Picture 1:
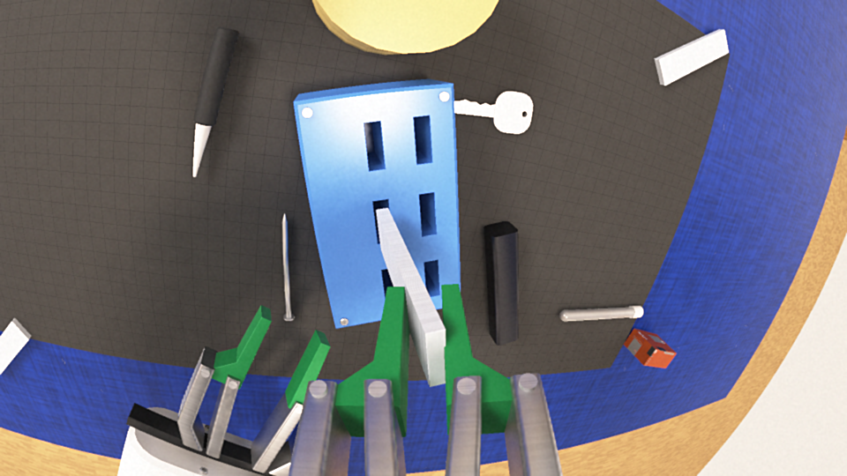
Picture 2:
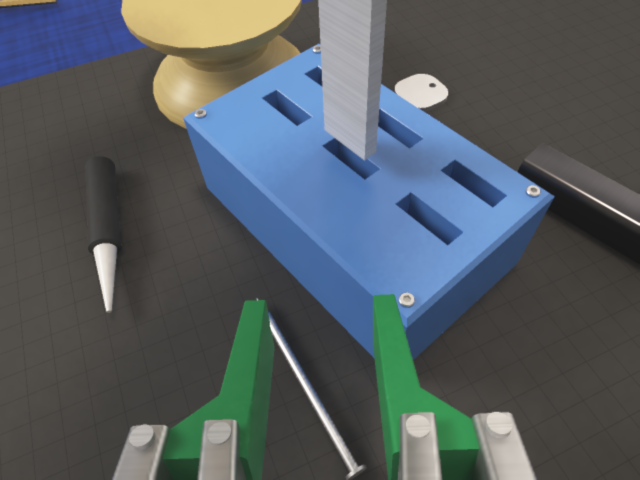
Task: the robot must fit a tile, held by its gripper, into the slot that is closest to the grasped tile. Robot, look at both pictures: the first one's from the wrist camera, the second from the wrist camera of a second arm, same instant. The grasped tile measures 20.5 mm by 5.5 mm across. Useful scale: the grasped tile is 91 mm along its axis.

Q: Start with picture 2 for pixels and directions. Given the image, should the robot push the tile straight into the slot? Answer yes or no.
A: Yes. It's lined up and straight, so push it straight in.
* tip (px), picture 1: [384, 229]
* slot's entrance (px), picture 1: [383, 222]
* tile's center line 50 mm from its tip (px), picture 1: [406, 284]
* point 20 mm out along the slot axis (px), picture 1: [390, 239]
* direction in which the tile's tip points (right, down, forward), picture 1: [-0.24, -0.41, 0.88]
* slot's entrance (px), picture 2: [350, 156]
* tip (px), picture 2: [349, 141]
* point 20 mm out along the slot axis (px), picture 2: [351, 113]
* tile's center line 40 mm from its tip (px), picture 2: [350, 36]
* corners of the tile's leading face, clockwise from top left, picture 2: [324, 130], [335, 123], [376, 152], [364, 160]
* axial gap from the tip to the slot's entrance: 8 mm
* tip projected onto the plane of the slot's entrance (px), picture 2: [349, 157]
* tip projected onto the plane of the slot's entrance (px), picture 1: [381, 222]

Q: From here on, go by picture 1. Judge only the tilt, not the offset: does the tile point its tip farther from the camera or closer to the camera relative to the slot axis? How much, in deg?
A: 0 degrees
